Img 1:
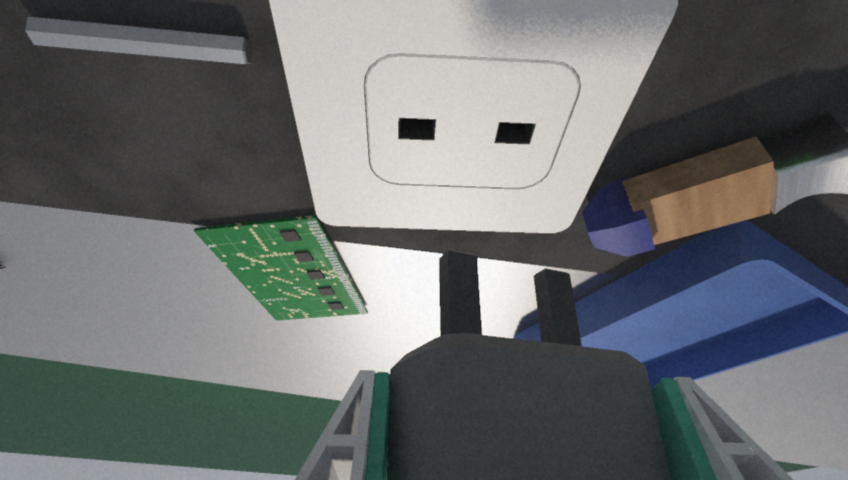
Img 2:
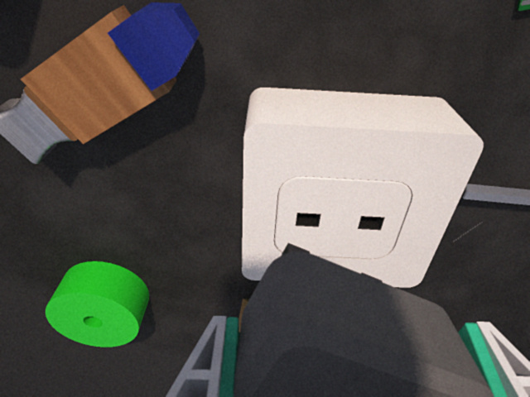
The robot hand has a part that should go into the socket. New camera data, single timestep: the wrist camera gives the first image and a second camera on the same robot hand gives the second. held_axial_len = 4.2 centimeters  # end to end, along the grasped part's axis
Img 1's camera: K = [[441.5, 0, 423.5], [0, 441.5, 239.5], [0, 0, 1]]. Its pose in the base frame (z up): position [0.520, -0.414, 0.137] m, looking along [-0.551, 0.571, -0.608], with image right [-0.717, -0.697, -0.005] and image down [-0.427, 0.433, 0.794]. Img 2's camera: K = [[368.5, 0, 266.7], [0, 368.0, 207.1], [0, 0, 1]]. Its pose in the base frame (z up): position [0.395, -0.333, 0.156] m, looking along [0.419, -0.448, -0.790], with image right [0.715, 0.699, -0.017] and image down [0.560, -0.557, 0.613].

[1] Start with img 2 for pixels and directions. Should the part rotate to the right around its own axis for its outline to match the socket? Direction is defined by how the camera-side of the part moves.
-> no
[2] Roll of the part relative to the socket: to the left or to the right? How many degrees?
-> right, 21°
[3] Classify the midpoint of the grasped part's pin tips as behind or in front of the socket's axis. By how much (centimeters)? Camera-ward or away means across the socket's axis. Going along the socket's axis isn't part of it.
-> in front, 1.06 cm
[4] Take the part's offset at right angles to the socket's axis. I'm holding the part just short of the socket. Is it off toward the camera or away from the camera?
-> It's off toward the camera.
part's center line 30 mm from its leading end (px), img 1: [522, 427]
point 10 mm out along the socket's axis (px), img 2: [343, 241]
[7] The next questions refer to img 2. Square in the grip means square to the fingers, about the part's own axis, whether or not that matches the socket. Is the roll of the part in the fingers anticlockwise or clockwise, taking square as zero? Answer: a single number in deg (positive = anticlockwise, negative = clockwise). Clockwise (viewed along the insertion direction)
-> -23
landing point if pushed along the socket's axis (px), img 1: [493, 161]
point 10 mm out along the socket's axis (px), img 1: [468, 162]
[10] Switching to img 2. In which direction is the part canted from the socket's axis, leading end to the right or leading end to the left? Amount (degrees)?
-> left, 2°
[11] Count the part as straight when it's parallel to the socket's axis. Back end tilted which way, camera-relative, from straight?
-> Toward the camera.
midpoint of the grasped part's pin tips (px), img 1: [506, 264]
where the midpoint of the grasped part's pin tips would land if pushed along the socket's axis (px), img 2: [321, 200]
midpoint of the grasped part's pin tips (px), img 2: [332, 266]
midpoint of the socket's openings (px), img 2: [339, 221]
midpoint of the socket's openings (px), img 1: [466, 131]
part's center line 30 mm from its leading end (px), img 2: [352, 357]
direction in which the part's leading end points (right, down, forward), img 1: [0.00, -0.89, 0.45]
